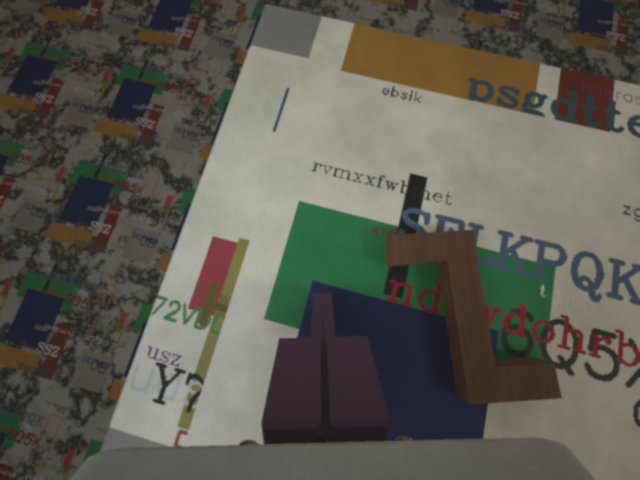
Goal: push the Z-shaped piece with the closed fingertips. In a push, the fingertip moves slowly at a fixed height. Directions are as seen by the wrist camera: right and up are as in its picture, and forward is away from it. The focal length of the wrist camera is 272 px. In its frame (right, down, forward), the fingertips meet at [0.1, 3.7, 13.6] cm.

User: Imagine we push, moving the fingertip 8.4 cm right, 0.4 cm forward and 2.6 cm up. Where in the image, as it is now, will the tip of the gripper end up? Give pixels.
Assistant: [484, 261]

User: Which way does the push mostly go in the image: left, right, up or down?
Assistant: right

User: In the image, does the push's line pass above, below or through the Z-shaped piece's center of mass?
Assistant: Above it

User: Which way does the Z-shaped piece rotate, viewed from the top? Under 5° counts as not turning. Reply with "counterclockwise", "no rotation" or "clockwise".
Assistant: clockwise
